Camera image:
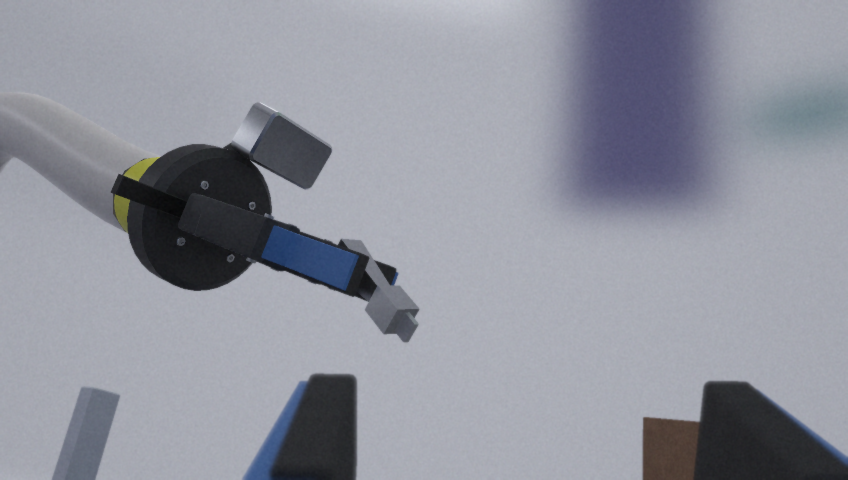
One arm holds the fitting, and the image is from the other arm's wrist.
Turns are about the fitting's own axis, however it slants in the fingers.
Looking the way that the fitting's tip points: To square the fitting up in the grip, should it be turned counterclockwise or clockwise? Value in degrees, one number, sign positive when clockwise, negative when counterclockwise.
-16
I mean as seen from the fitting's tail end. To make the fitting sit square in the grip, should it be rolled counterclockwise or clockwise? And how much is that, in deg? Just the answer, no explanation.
counterclockwise, 16°
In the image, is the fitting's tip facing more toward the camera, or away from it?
toward
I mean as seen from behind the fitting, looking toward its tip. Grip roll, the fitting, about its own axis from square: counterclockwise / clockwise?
clockwise
